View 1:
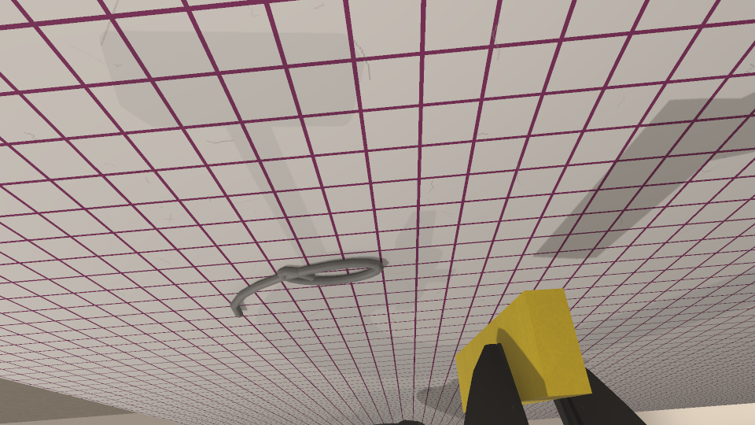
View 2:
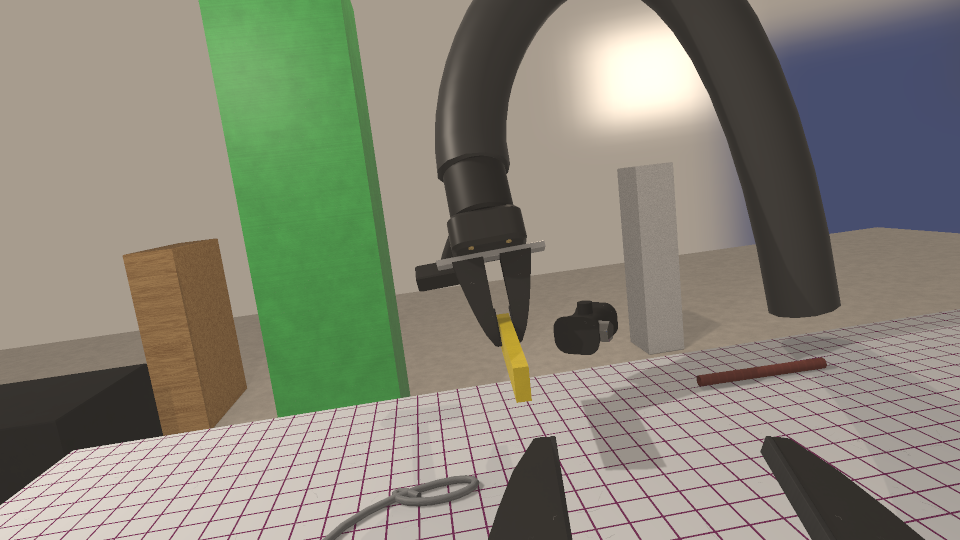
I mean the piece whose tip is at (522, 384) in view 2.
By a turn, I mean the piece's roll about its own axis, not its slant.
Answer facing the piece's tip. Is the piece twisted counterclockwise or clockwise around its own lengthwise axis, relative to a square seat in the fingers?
clockwise

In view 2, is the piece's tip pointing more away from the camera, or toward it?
toward

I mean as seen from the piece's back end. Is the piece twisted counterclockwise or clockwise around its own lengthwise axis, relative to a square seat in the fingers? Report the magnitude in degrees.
counterclockwise, 4°
